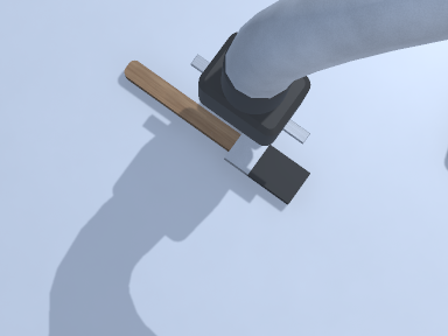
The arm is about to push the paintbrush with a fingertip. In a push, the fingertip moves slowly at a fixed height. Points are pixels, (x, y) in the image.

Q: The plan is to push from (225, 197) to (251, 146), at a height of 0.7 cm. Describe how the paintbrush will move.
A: It slides, and turns counterclockwise by about 15° (seen from above).
